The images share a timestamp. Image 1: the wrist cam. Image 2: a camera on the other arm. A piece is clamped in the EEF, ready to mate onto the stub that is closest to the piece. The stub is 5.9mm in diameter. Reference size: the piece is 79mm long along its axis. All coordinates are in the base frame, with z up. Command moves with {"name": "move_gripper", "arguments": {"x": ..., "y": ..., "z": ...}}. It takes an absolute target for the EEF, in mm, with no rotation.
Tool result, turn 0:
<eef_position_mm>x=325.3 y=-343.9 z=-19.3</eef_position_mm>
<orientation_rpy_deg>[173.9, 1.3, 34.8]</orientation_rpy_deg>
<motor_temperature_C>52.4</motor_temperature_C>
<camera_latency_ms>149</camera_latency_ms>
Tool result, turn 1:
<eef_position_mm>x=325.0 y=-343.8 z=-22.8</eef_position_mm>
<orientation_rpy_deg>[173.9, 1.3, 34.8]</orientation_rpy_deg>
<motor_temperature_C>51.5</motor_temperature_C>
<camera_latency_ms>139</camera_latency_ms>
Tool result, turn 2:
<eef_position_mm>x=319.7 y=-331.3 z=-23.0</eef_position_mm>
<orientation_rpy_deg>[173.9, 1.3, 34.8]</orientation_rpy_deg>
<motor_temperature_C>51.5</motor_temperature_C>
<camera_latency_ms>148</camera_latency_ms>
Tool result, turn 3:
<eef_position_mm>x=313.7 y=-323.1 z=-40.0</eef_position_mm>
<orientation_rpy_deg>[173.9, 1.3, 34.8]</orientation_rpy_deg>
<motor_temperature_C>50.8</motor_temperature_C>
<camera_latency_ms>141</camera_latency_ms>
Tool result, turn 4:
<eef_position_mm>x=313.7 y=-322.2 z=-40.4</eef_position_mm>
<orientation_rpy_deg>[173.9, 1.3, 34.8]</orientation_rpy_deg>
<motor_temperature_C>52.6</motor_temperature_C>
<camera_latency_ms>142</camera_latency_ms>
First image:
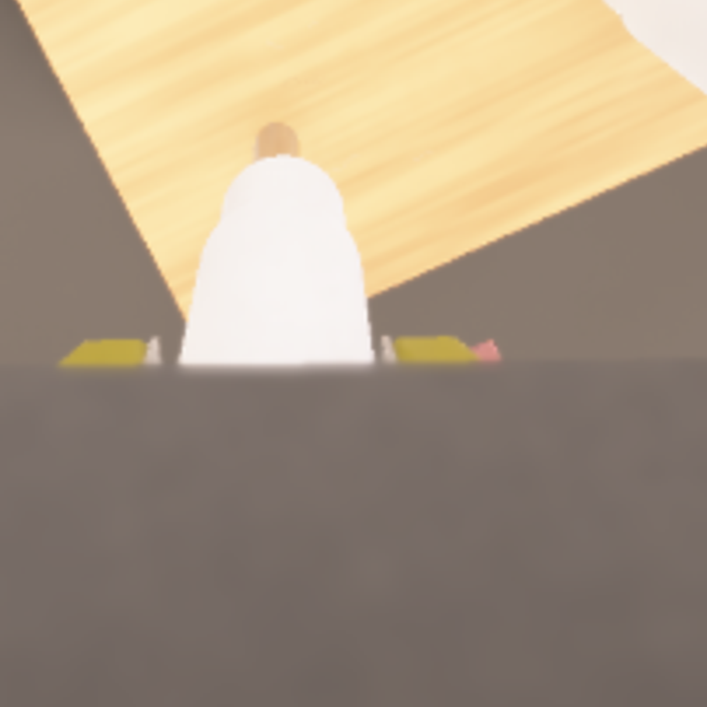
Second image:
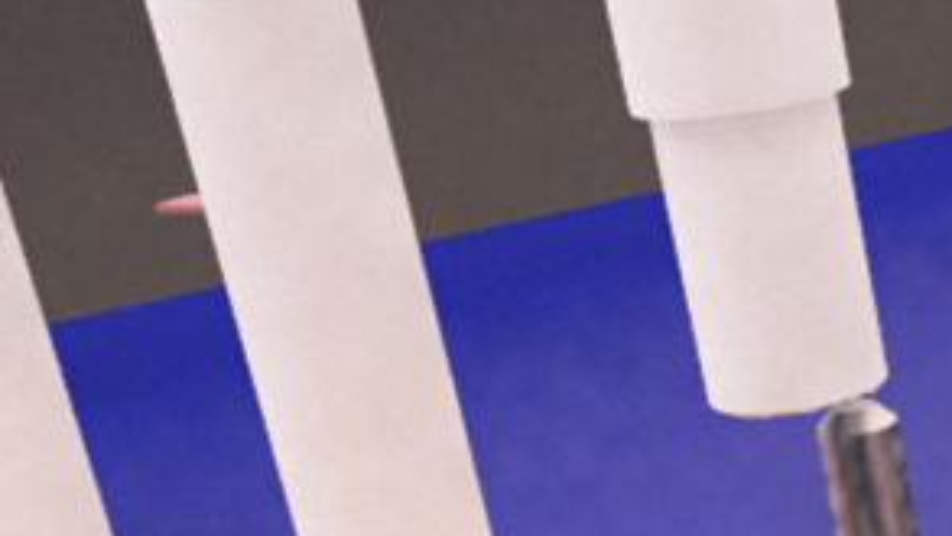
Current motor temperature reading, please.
52.6 C
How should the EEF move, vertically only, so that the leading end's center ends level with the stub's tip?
{"name": "move_gripper", "arguments": {"x": 313.7, "y": -322.2, "z": -42.1}}
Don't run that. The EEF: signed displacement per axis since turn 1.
x=-11.3 y=21.6 z=-17.6
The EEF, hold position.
{"name": "move_gripper", "arguments": {"x": 313.7, "y": -322.2, "z": -40.4}}
